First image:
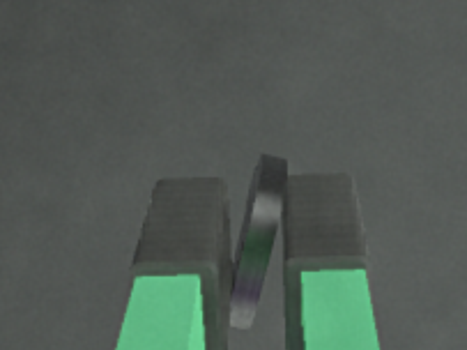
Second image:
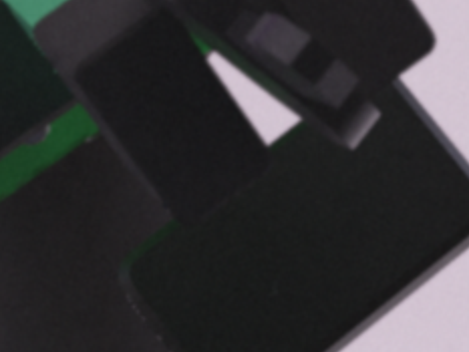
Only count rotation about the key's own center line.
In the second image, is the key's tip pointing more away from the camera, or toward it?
toward
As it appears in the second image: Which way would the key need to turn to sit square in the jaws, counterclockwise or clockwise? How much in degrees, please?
clockwise, 16 degrees
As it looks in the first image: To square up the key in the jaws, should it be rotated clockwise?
no
